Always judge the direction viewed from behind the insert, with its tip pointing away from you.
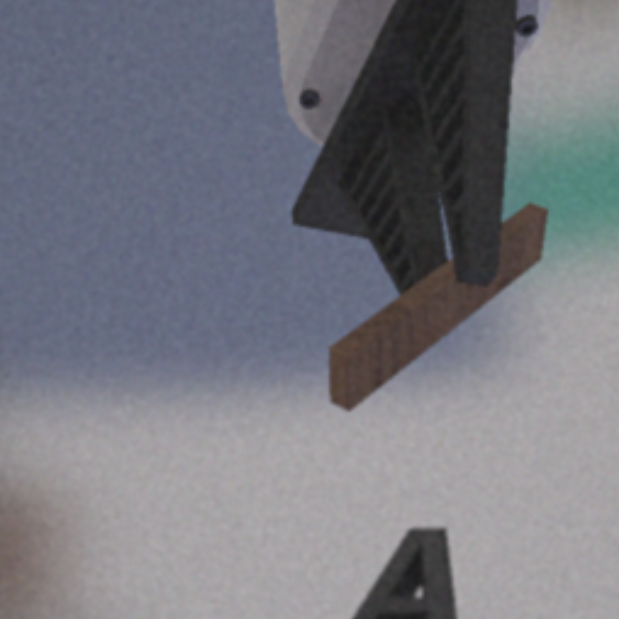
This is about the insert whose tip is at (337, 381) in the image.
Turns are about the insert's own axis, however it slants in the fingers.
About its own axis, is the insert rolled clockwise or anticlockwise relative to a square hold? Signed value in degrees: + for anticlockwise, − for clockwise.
-29

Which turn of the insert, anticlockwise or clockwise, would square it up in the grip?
Anticlockwise
